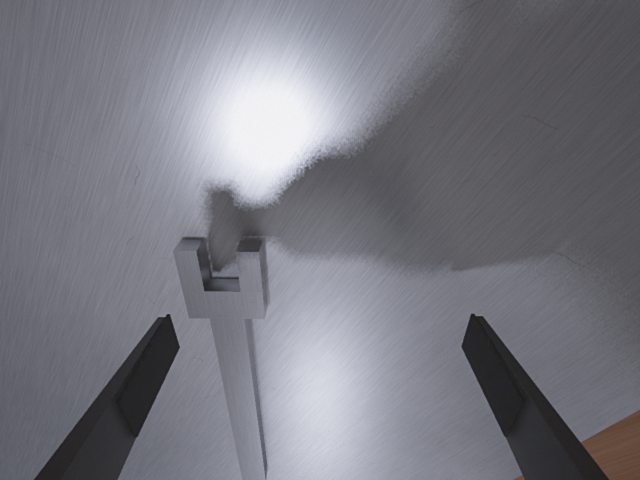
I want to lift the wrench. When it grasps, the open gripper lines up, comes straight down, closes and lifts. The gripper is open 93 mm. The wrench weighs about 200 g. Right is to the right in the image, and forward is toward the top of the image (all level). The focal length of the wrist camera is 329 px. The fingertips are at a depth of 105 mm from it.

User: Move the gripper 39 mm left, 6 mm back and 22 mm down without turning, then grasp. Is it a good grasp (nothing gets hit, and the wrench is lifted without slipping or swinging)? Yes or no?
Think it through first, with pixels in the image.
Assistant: Open fingertips: (101, 299) and (340, 298)
Their height above the table: 14 mm
Way in: clear.
Between the pads: nothing. They close 5 mm short of it.
Answer: No
